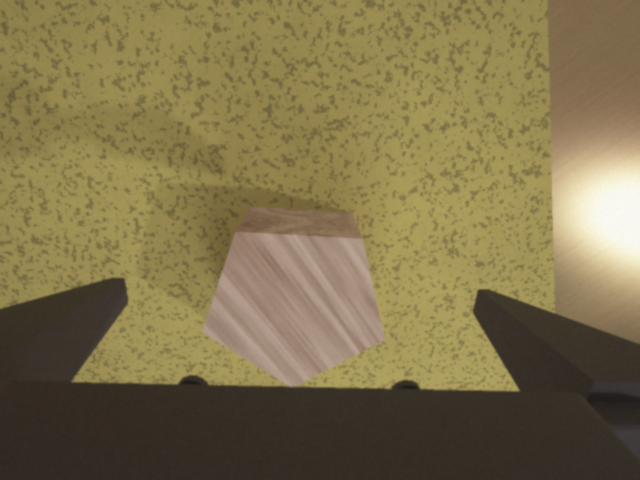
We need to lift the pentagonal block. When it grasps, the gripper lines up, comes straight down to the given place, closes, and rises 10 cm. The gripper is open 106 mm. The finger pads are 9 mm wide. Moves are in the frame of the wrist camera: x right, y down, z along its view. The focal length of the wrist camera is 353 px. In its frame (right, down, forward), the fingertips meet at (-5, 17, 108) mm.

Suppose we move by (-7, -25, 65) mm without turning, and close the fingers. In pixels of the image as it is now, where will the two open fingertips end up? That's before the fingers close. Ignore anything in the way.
(186, 219) and (403, 228)

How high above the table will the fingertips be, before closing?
12 mm

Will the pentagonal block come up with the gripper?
Yes.
